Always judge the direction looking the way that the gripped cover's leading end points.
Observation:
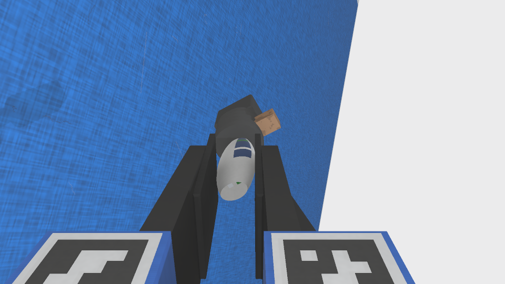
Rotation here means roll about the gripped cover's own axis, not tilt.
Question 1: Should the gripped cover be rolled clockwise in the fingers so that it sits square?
yes
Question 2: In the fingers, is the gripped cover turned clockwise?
no
